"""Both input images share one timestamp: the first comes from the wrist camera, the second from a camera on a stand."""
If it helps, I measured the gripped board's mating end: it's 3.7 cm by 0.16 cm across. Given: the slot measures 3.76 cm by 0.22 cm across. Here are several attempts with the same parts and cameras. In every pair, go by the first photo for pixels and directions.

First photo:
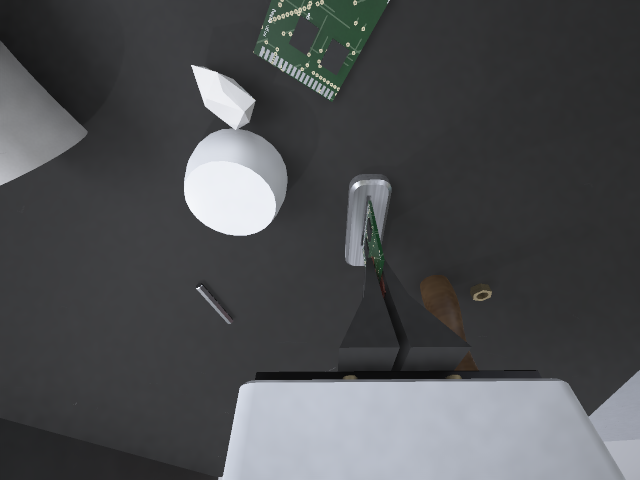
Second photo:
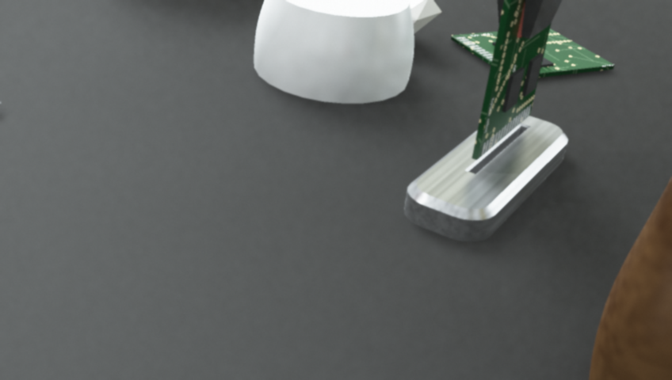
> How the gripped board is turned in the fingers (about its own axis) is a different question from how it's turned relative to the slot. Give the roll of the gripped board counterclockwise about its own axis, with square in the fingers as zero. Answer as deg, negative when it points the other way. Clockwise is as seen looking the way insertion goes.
0
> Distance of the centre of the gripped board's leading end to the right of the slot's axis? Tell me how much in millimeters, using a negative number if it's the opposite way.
0.0
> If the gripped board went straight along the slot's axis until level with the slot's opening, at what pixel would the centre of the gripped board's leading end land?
(365, 223)

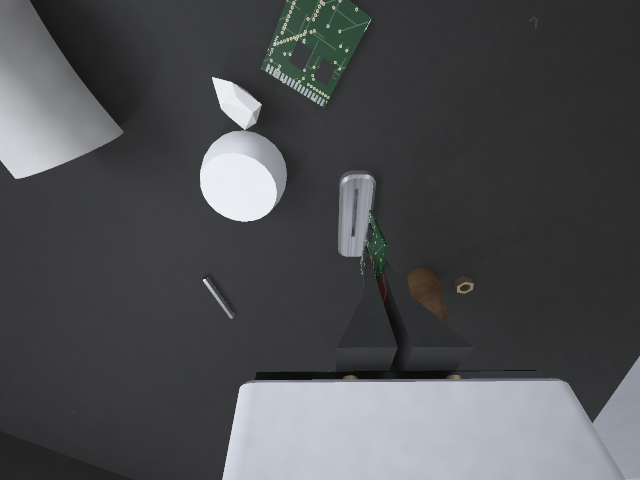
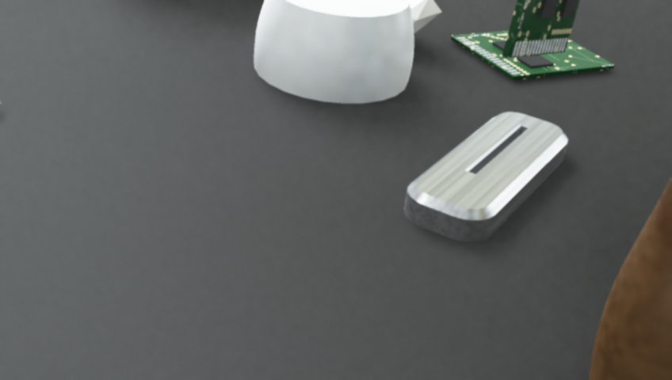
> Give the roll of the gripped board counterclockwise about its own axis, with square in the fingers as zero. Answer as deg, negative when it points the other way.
-5
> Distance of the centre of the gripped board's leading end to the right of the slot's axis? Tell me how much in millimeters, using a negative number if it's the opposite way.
3.7
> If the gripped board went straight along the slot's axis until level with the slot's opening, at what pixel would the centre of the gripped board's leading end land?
(360, 214)

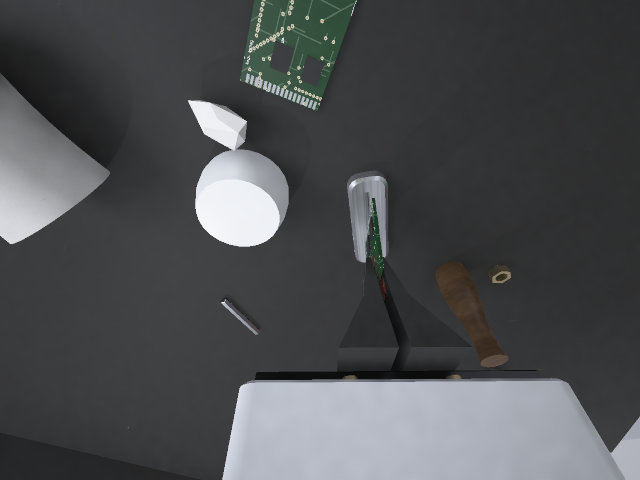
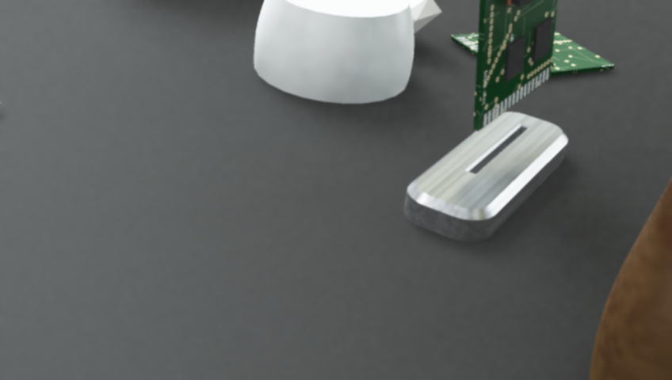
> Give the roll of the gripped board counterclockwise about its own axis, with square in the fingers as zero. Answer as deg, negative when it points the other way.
0
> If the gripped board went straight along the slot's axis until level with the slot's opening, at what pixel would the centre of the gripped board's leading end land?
(366, 211)

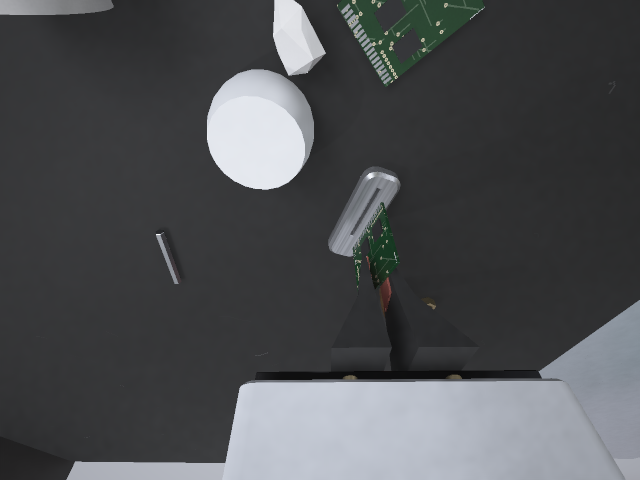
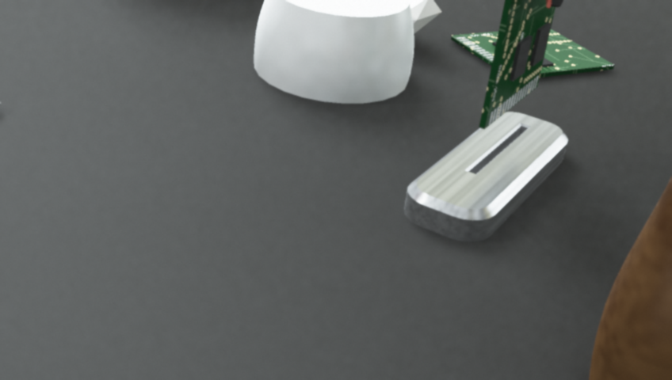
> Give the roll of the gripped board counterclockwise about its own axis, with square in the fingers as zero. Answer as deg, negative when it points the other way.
-21
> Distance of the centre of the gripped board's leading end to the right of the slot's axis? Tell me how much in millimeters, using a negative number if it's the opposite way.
0.2
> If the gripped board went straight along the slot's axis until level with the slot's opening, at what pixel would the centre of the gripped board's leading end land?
(364, 214)

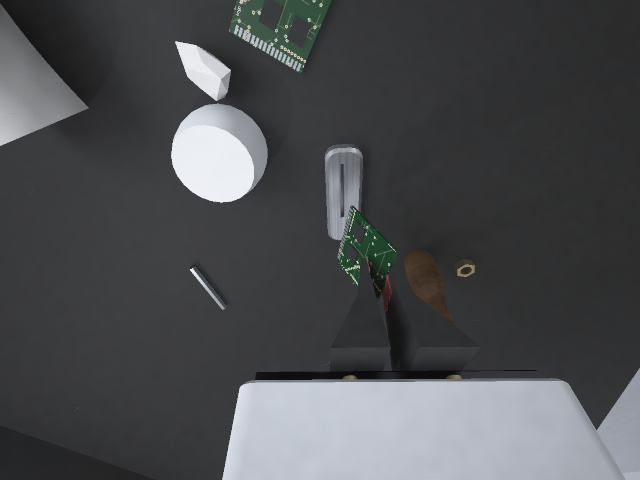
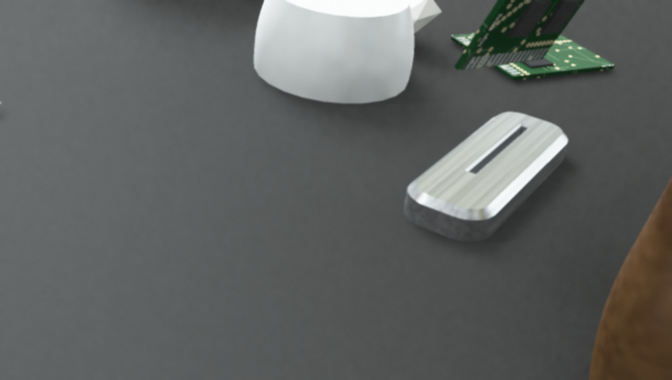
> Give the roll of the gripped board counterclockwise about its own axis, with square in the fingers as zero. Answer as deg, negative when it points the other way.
-12
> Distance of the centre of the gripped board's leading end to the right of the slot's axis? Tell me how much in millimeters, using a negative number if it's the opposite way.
-1.9
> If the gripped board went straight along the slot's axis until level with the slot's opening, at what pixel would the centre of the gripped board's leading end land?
(341, 209)

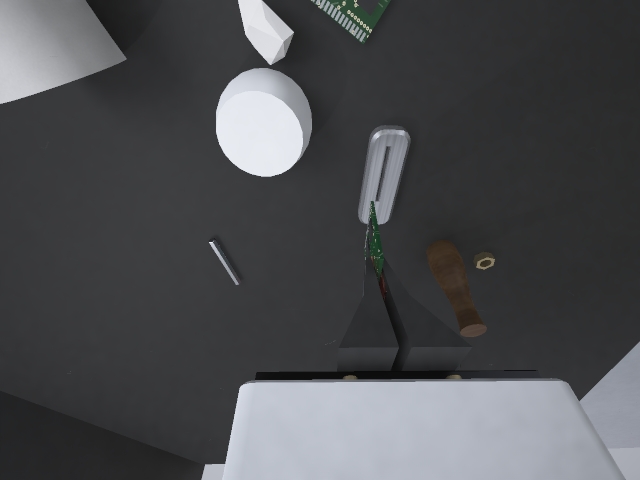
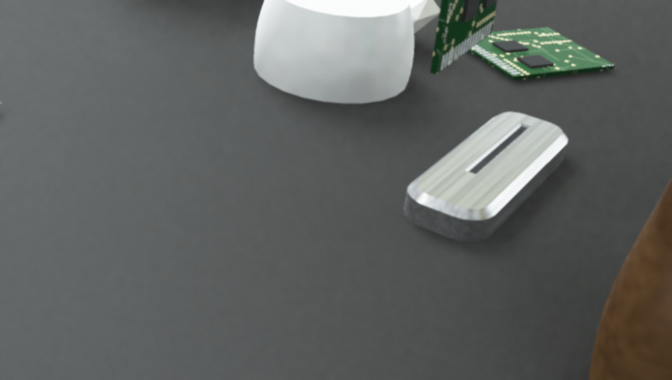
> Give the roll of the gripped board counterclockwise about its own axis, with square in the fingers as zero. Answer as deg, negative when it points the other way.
0
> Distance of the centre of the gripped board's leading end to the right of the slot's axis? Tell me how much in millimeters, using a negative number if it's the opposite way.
-14.3
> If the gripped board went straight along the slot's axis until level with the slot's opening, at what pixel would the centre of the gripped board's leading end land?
(363, 198)
